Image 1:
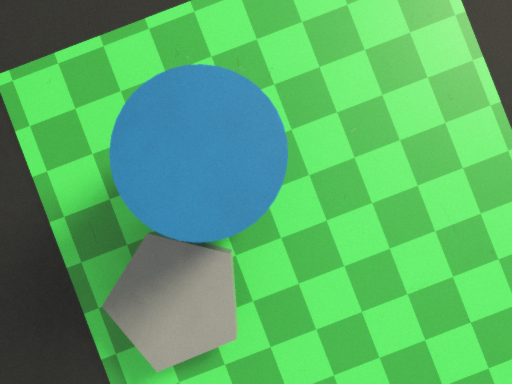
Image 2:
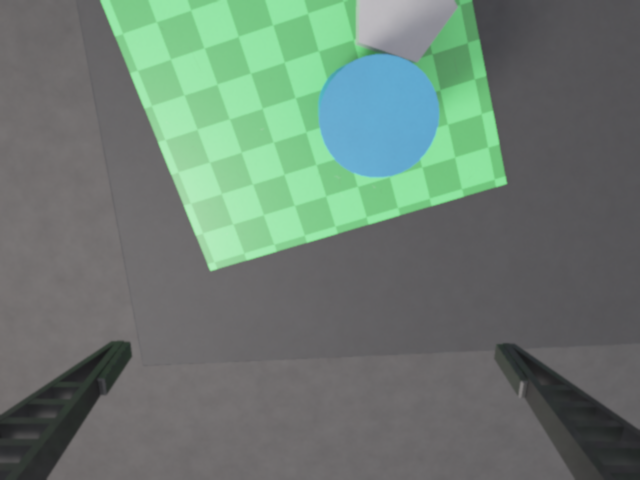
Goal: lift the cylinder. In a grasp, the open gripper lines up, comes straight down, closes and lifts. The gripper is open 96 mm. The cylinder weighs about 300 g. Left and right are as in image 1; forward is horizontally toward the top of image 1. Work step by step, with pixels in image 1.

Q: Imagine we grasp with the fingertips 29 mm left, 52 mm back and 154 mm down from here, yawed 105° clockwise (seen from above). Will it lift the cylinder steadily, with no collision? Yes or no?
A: Open fingertips: [173, 288] and [230, 28]
Their height above the table: 103 mm
Way in: clear.
The fingers overlap it by 8 mm from their tips.
Width at the pads: 61 mm
Once gripped, the pads press on it head-on.
Weight: about 300 g
Center of mass: [210, 163], 1 mm horizontally from the middle of where it's gripped
The pads can hold that.
Answer: Yes
